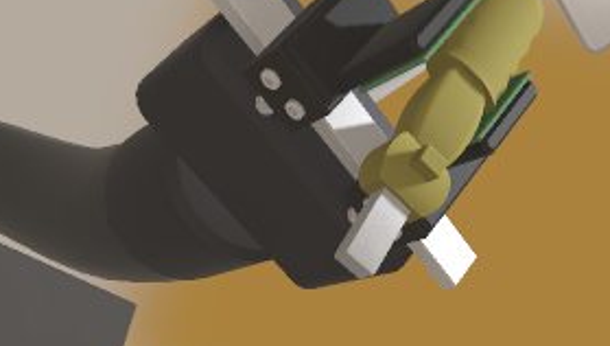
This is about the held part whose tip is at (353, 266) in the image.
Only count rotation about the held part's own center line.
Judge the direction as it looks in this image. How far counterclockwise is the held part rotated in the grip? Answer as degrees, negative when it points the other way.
+5

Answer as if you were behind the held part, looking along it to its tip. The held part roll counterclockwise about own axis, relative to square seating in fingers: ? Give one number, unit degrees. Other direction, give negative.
-5
